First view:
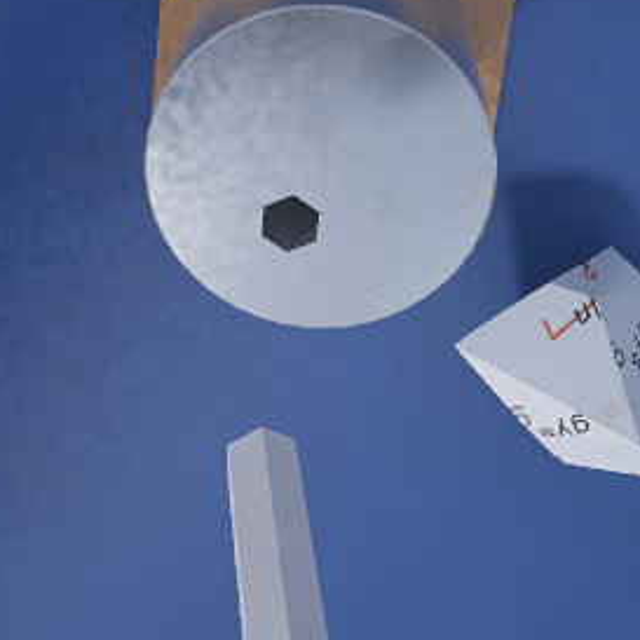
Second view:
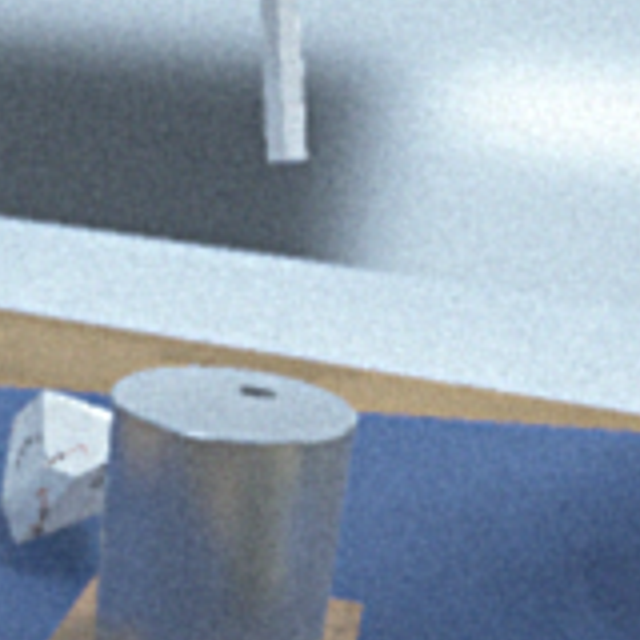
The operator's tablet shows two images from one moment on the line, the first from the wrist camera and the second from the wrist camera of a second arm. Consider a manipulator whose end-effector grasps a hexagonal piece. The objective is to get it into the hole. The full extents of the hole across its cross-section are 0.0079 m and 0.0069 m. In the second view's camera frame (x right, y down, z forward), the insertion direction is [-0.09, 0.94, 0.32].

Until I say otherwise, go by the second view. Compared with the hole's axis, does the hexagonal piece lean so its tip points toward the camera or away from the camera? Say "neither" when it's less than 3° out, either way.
toward

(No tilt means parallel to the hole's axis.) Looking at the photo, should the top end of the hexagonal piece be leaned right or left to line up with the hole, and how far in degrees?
Right, 10°

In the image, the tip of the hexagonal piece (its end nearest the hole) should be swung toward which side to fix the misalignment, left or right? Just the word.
left

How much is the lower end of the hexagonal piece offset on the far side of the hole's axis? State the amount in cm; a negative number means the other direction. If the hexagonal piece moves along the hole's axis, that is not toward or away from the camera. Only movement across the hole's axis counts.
0.2

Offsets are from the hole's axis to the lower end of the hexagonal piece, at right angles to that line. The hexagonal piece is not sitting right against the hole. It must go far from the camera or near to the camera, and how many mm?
Near to the camera, by 2 mm.

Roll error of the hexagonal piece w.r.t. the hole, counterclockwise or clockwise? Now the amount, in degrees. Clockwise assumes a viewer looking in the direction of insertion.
counterclockwise, 5°

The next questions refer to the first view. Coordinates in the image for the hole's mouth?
(290, 223)

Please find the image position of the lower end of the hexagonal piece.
(261, 456)

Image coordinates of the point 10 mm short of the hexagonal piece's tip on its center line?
(272, 543)

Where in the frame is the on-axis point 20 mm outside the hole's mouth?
(278, 311)

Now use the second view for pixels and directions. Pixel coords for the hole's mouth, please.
(257, 392)

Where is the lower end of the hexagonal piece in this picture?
(286, 160)

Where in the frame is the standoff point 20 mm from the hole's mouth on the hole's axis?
(270, 282)

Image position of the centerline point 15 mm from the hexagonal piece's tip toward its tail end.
(282, 68)

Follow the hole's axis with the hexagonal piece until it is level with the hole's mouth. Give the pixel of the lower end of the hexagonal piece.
(258, 388)

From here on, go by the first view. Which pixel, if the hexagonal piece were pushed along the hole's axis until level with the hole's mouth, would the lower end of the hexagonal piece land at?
(289, 242)

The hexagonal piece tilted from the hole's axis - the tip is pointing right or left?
left

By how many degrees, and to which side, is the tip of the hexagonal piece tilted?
11° to the left
